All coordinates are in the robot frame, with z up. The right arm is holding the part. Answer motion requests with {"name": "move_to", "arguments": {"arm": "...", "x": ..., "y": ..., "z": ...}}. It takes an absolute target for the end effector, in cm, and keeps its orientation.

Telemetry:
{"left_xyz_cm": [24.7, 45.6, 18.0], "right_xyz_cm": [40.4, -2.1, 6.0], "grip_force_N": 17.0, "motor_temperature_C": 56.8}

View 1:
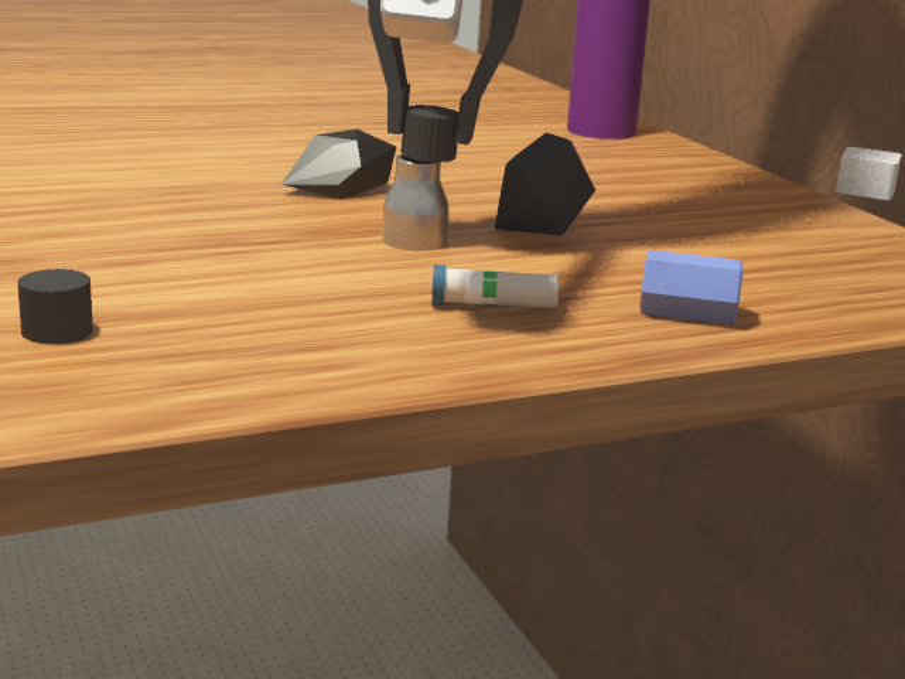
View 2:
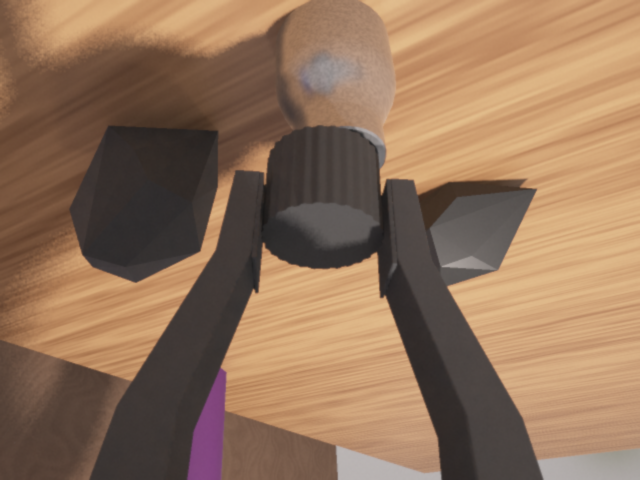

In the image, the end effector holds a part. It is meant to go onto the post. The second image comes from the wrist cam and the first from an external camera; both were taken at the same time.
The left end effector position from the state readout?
[24.7, 45.6, 18.0]

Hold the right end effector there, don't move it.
{"name": "move_to", "arguments": {"arm": "right", "x": 40.4, "y": -2.1, "z": 6.0}}
